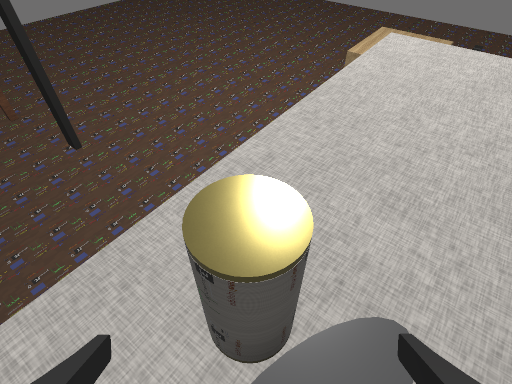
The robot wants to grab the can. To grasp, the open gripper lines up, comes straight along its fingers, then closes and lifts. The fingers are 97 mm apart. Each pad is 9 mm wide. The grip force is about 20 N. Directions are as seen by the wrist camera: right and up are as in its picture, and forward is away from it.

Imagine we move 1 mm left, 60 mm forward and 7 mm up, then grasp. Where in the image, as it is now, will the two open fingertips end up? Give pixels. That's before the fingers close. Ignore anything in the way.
(162, 276) and (344, 275)

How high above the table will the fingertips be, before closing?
94 mm

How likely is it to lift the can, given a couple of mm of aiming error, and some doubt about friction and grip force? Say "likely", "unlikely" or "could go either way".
could go either way
